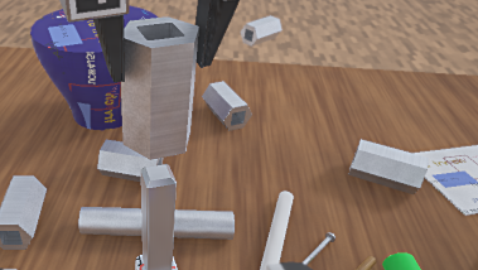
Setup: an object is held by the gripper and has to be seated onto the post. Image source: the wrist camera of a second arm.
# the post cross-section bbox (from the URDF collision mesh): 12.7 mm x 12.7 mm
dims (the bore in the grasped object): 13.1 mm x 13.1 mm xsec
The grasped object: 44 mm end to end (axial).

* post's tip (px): (158, 172)
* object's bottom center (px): (157, 138)
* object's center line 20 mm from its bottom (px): (158, 94)
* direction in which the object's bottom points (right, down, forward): [0.01, 0.79, 0.61]
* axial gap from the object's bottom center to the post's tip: 16.3 mm
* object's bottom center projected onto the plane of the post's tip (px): (156, 170)

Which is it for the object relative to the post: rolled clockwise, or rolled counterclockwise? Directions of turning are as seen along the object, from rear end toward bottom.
counterclockwise

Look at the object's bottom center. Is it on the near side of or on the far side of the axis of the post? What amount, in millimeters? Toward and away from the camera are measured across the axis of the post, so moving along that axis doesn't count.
1.5 mm to the far side
